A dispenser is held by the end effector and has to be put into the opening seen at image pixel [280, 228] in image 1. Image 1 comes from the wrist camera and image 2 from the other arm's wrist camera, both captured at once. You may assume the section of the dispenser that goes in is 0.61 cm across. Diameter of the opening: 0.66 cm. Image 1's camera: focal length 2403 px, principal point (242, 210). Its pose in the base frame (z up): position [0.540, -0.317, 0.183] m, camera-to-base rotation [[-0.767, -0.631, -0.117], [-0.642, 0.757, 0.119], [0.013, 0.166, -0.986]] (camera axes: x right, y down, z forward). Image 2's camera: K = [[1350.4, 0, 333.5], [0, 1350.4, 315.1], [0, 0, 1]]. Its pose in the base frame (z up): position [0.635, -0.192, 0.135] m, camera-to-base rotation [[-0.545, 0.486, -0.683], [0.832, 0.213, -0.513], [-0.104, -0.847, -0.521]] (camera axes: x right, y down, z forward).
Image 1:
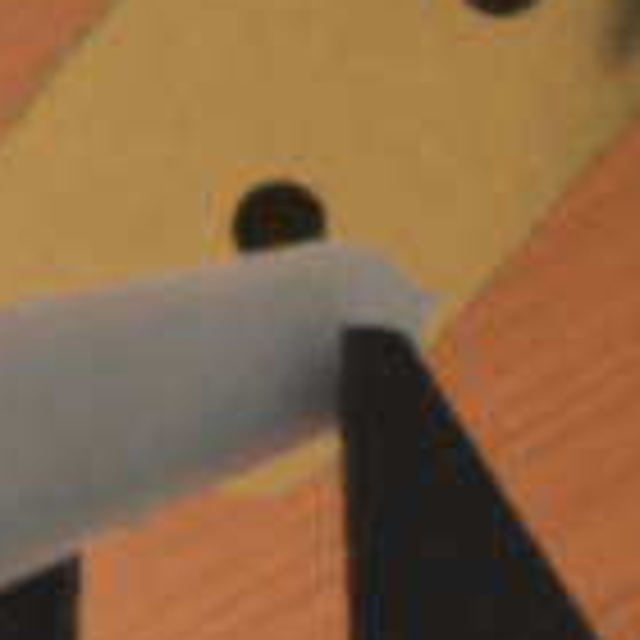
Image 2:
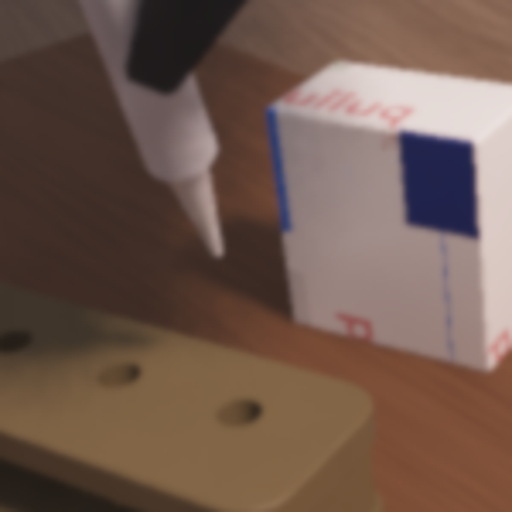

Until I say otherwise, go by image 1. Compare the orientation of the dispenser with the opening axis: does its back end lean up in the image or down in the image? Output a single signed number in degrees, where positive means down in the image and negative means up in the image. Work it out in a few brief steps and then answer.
Tip at (433, 299)
50 mm back along its center line: (108, 404)
If it were straight, that would be at (555, 567)
The difference has a component of 140.6 px up in the image
At about 25.3 px/mm, that's 140.6 / 25.3 = 5.6 mm
Its back end leans asin(5.6 / 50) = 6° that way, so its tip points down in the image
So: -6
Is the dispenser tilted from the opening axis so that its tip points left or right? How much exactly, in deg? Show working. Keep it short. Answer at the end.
Tip at (433, 299)
50 mm back along its center line: (108, 404)
If it were straight, that would be at (555, 567)
The difference has a component of 442.7 px left
At about 26.15 px/mm, that's 442.7 / 26.15 = 16.9 mm
Its back end leans asin(16.9 / 50) = 20° that way, so its tip points right
So: 20 deg right
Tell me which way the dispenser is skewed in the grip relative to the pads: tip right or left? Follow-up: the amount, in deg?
20 deg right
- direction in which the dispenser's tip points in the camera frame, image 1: [0.33, -0.05, 0.94]
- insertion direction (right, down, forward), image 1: [-0.01, -0.17, 0.99]
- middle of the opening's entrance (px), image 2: (239, 412)
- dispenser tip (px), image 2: (217, 253)
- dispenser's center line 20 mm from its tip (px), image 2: (180, 153)
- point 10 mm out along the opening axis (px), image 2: (229, 354)
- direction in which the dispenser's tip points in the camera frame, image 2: [0.17, 0.60, 0.78]
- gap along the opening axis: 21.4 mm
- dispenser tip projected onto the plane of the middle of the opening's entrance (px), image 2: (239, 380)
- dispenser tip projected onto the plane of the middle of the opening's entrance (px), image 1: (404, 234)
